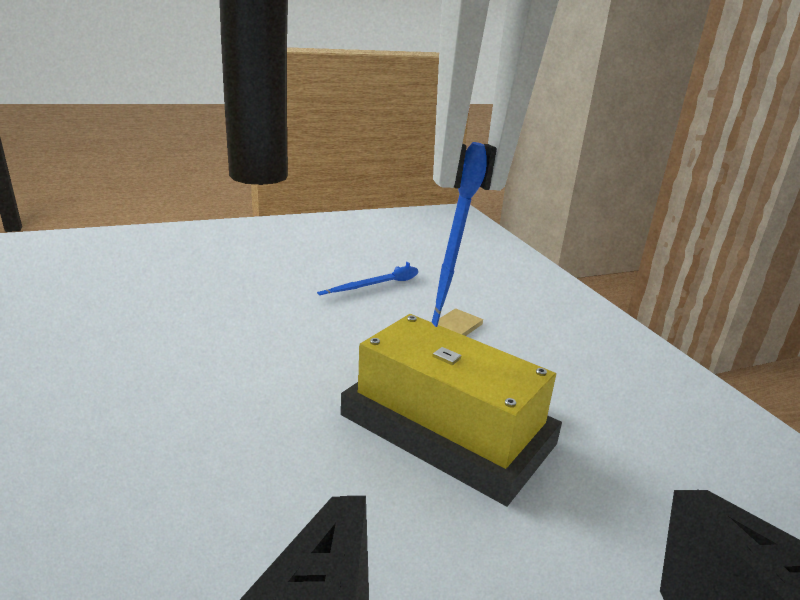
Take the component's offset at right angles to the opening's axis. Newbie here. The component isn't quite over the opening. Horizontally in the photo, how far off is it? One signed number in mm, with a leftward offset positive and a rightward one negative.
+7.5 mm
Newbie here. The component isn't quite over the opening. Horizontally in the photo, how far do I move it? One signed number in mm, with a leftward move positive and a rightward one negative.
-7.5 mm
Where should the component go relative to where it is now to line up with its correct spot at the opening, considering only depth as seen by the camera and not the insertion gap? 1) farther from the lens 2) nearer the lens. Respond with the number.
2
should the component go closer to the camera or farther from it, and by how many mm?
closer to the camera, 1.5 mm
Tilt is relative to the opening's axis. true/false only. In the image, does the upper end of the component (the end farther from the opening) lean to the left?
false
